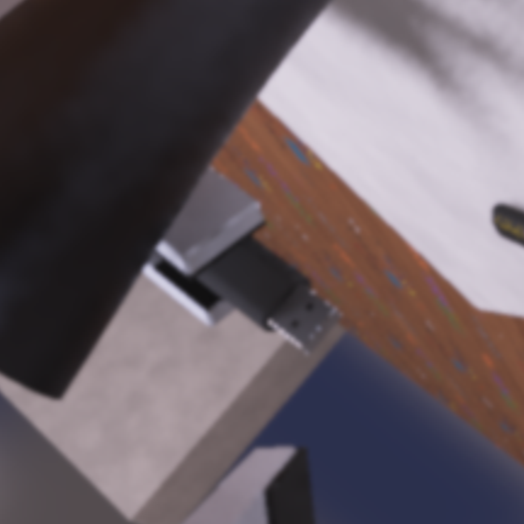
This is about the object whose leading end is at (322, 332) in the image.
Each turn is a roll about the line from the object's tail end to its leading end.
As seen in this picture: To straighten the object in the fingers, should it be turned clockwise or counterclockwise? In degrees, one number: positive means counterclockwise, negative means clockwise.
-18
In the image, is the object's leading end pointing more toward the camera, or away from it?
Toward
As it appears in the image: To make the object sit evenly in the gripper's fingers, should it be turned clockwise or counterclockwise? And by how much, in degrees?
18° clockwise
